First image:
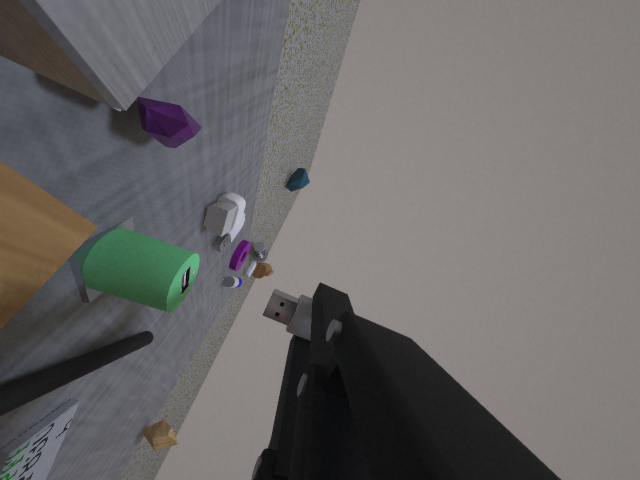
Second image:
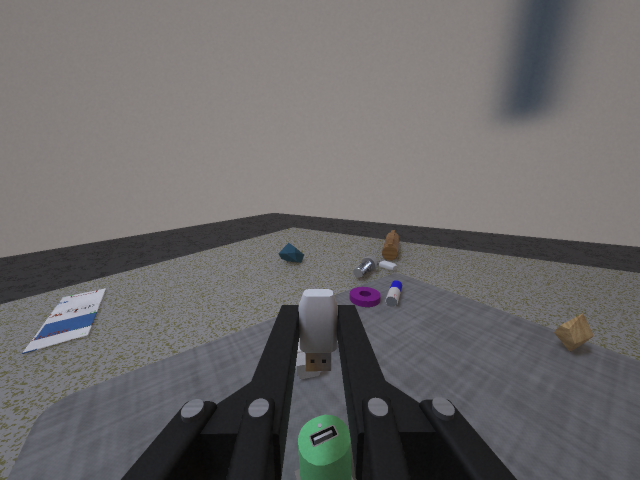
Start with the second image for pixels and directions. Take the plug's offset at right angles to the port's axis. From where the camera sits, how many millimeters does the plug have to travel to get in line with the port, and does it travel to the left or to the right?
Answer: 1 mm, to the right
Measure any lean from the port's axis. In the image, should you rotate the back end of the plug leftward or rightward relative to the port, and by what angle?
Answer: Leftward, 2°
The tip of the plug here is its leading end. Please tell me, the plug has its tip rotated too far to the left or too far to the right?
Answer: Too far to the left.
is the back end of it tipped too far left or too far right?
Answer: right
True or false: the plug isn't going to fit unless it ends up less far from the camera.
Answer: True
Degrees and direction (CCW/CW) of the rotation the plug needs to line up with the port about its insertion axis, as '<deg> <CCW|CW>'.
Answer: 22 CCW
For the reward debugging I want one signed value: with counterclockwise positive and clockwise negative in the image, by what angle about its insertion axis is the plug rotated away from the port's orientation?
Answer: -22°
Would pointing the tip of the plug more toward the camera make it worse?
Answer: No
